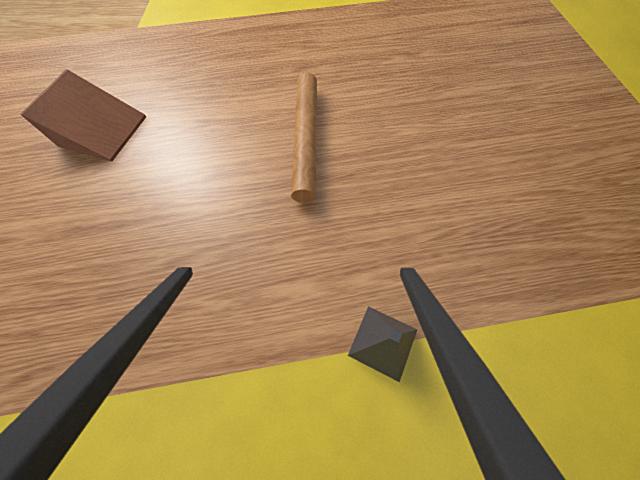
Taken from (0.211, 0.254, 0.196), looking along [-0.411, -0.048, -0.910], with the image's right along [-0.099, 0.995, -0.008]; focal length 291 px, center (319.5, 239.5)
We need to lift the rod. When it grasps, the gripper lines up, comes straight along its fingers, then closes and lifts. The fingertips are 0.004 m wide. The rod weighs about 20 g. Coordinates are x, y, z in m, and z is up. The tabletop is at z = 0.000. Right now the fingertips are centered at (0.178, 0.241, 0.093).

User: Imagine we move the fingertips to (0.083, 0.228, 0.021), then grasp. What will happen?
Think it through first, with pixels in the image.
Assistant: Open fingertips: (251, 178) and (356, 178)
Their height above the table: 0.021 m
Way in: clear.
Between the pads: nothing. They close 0.001 m to the side of it.
Answer: The fingers miss it, and close on air.
